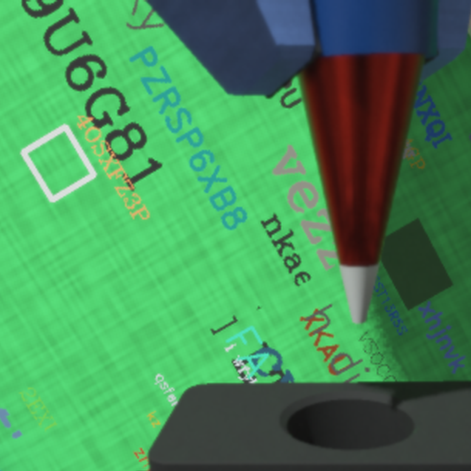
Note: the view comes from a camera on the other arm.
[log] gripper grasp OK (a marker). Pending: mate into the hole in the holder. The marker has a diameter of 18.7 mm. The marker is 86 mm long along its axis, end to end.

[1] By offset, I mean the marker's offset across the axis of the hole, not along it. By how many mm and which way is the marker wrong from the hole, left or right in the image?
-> 1 mm right
